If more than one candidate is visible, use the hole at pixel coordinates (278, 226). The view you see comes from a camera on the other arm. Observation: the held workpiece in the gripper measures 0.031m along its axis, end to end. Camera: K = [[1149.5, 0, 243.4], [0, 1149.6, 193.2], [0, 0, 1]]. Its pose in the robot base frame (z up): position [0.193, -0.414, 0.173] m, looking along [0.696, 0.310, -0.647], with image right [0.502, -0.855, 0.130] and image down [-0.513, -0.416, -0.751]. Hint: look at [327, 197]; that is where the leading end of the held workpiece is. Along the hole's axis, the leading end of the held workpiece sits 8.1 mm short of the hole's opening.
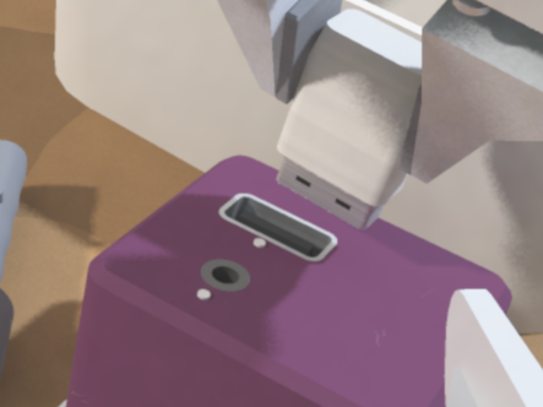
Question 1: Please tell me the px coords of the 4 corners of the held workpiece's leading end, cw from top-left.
[273, 180], [294, 164], [381, 214], [362, 232]
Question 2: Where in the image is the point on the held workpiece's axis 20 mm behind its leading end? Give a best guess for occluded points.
[365, 100]
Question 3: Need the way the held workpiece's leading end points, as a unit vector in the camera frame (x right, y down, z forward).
[-0.27, 0.78, 0.56]
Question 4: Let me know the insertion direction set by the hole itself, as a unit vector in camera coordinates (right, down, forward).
[-0.20, 0.82, 0.54]
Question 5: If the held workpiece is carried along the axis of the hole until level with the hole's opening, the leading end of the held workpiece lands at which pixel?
[316, 235]
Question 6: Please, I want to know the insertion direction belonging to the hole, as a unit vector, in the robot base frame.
[-0.14, 0.00, -0.99]
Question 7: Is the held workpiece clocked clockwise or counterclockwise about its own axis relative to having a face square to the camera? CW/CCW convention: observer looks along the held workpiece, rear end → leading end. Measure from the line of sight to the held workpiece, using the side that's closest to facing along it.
Clockwise
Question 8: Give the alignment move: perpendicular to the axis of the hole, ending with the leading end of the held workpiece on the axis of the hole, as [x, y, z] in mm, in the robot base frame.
[-2.5, 6.4, 0.4]
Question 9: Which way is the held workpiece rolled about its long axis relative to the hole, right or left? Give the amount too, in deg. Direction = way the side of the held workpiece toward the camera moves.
2° left
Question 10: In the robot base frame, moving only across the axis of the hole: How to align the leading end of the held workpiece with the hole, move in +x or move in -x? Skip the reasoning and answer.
-x
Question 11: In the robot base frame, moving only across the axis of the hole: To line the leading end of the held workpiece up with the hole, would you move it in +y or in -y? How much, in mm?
6.4 mm +y
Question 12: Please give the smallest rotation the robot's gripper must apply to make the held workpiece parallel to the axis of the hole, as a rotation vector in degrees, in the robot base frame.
[-4, 0, 1]
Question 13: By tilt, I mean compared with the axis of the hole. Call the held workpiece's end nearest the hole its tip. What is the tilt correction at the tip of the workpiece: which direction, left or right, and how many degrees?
Right, 4°
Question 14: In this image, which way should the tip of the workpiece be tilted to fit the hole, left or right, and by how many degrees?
Right, 4 degrees
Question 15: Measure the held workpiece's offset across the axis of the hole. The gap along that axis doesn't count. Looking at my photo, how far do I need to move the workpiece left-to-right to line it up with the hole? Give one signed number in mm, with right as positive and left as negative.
-6.9 mm
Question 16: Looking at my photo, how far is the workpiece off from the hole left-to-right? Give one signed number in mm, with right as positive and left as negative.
+6.9 mm
